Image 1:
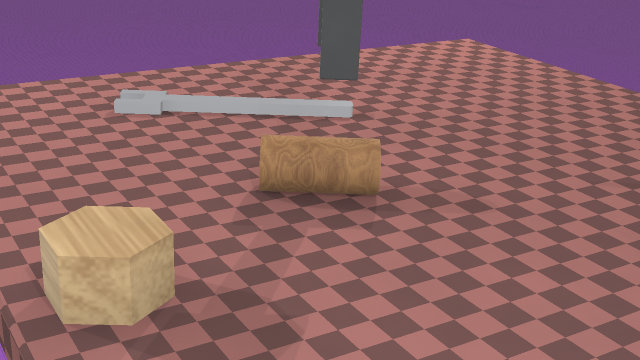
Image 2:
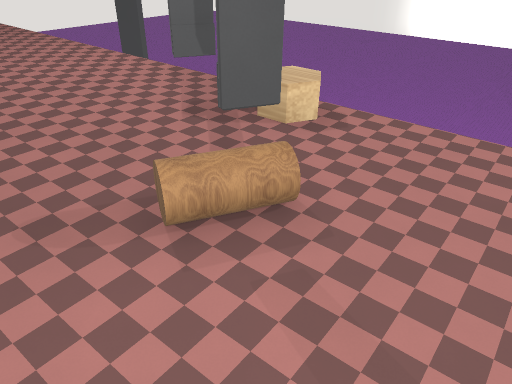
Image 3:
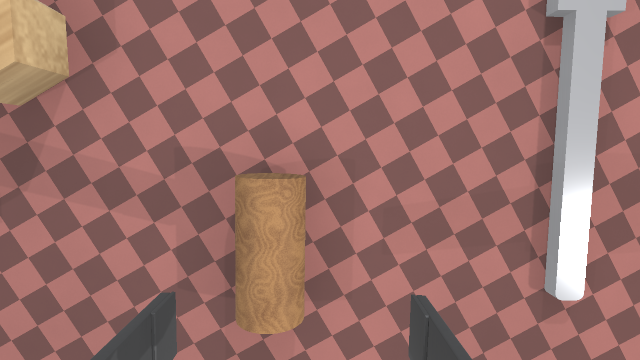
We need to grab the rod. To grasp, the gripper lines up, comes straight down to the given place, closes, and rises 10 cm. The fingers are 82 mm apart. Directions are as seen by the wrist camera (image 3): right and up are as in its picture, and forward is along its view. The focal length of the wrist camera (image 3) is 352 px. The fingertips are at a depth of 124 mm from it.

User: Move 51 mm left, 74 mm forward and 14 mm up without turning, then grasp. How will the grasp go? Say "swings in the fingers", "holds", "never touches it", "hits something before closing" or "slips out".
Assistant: hits something before closing

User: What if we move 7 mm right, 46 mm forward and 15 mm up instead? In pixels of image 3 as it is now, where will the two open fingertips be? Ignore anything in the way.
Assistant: [228, 252] and [399, 254]

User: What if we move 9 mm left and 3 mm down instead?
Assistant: [152, 330] and [385, 332]

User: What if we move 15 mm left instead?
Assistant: [133, 322] and [366, 325]

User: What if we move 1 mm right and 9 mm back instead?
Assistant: [169, 334] and [420, 336]

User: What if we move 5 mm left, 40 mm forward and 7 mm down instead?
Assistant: [201, 304] and [378, 305]
